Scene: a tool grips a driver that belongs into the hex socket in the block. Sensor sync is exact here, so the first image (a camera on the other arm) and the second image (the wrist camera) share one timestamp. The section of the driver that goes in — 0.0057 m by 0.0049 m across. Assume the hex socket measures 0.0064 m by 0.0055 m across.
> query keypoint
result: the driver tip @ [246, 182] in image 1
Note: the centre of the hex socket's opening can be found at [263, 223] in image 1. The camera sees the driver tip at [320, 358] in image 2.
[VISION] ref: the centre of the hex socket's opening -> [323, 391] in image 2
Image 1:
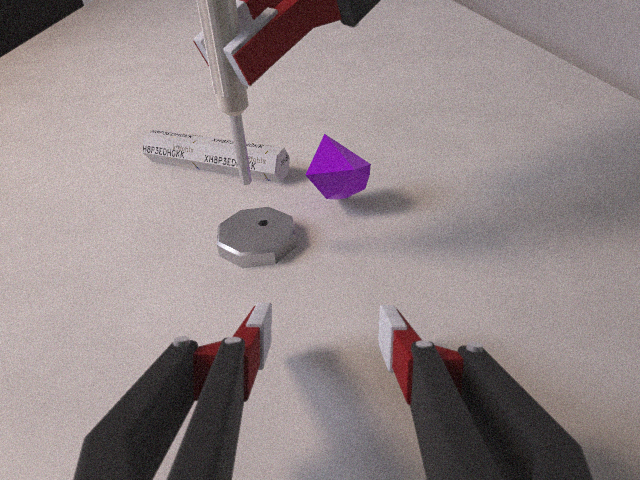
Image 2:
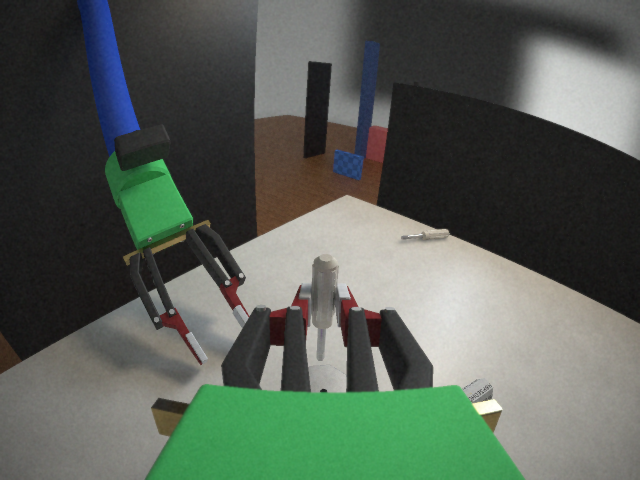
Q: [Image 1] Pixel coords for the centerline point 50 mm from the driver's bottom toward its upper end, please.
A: [229, 82]
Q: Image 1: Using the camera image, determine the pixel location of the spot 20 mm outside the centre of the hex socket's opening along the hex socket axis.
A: [258, 192]
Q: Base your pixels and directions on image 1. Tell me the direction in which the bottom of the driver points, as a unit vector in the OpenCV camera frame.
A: [0.03, 0.77, 0.64]
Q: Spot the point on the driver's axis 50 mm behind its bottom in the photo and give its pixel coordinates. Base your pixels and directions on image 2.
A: [323, 309]
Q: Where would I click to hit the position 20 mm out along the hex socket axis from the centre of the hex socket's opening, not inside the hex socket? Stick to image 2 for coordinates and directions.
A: [325, 378]
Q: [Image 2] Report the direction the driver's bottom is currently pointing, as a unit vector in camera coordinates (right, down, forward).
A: [-0.03, 0.86, 0.51]
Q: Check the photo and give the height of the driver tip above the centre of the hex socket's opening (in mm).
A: 32.4 mm
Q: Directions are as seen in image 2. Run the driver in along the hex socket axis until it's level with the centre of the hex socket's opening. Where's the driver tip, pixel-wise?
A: [317, 381]
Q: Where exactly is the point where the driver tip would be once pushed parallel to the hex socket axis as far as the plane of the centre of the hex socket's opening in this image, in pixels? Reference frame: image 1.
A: [255, 234]
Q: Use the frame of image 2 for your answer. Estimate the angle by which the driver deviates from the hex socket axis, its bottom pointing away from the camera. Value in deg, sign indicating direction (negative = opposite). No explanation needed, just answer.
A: -1
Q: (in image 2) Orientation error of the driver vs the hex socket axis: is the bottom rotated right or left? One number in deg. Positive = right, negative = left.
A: 2
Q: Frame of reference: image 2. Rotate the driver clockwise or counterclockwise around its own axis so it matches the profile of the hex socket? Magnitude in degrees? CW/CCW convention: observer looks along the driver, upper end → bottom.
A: Hard to tell from this view: somewhere between 32° clockwise and 1° counterclockwise. A closer look or another angle would help.
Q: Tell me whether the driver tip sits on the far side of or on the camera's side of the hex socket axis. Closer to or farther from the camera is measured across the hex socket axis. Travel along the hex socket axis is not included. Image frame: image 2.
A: far side
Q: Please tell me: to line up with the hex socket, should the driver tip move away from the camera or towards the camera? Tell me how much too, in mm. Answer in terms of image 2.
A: towards, 9.2 mm
